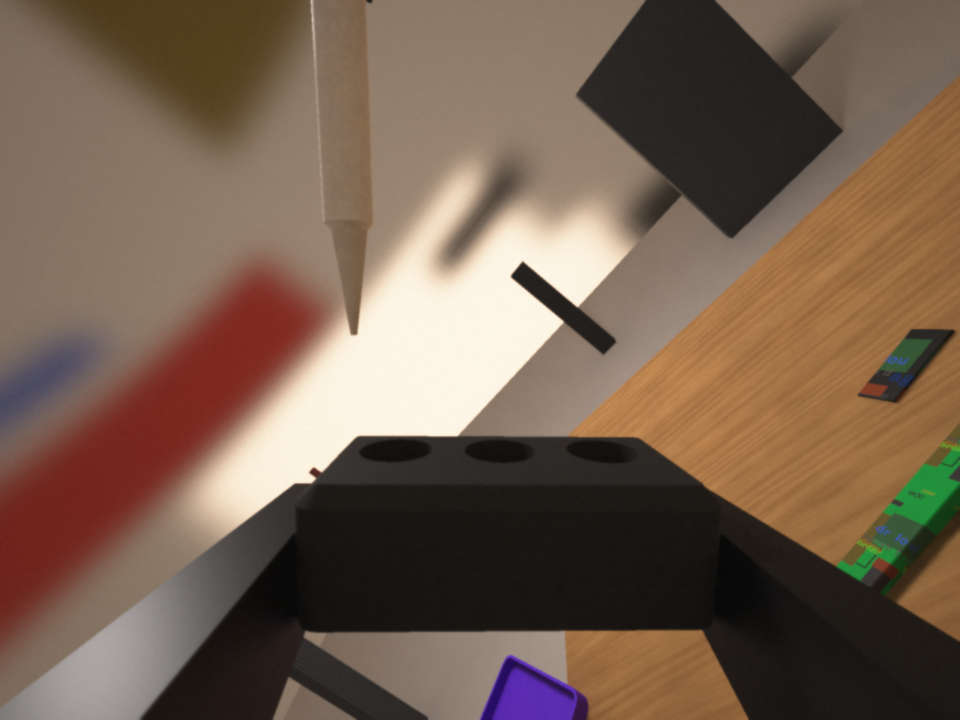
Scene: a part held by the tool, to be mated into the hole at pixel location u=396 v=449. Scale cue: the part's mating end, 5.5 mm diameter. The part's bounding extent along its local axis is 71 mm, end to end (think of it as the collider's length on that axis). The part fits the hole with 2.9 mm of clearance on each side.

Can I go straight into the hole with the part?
Not yet. Tilt the part's tail end 3 deg to the far side, pivoting on its leading end. Shift the part 6.3 mm right and 4.6 mm to the near side. Then slide it straight in.
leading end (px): (354, 335)
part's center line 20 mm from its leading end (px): (348, 203)
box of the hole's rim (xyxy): [359, 439, 432, 462]
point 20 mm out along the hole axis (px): (395, 321)
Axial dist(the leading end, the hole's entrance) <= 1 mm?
no
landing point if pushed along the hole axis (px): (355, 443)
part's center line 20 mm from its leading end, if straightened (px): (351, 205)
